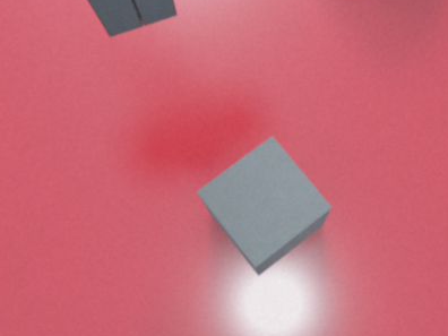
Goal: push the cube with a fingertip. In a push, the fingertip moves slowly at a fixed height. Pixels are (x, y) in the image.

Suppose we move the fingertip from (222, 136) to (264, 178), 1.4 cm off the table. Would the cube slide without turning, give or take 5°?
No.
